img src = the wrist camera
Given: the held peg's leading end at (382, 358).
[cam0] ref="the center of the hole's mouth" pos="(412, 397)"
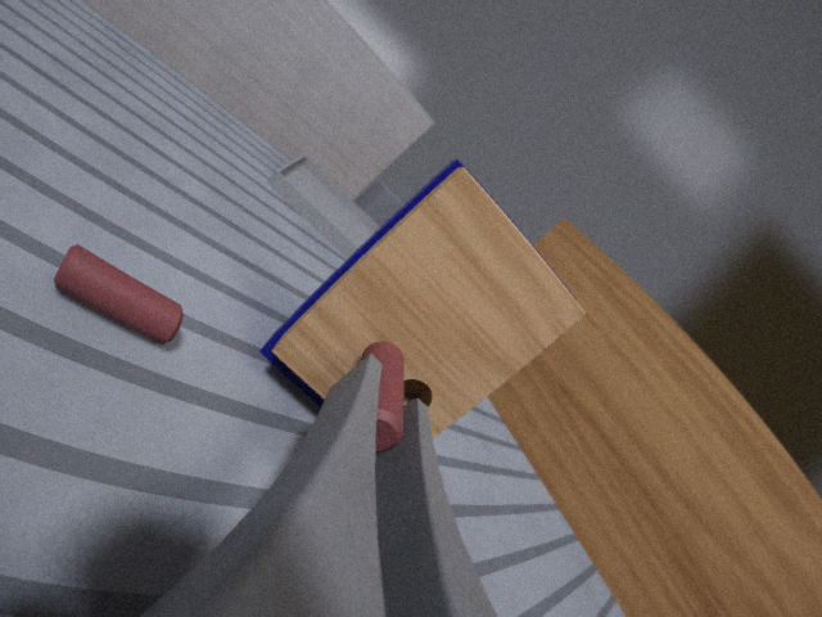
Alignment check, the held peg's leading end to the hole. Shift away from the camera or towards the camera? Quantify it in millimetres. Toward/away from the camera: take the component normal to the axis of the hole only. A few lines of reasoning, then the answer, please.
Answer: Tip at (382, 358), hole at (412, 397)
Gap along the axis ≈ 2.3 mm
Pushed straight in, it lands at (383, 355)
Its miss has a component of 40.0 px towards the camera
Scale that way ≈ 2.7 px/mm
Offset = 40.0 / 2.7 = 14.8 mm
=> 14.8 mm away

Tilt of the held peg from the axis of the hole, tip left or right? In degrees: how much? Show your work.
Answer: Tip at (382, 358)
30 mm back along its center line: (377, 412)
If it were straight, that would be at (375, 407)
The difference has a component of 1.7 px right
At about 3.91 px/mm, that's 1.7 / 3.91 = 0.4 mm
Its tail end leans asin(0.4 / 30) = 1° that way, so its tip points left
=> 1° left

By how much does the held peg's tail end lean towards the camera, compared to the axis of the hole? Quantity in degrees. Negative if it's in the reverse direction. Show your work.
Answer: If it were straight, the held peg would be seen about 25° from end-on
It's seen about 28° from end-on
Its tail end leans 28 - 25 = 3° away from the camera, so its tip points towards the camera
=> -3
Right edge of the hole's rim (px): (432, 398)
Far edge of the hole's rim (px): (410, 414)
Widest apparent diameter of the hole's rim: 41 px
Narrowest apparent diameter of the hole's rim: 35 px
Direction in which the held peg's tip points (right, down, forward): [-0.01, -0.37, 0.93]
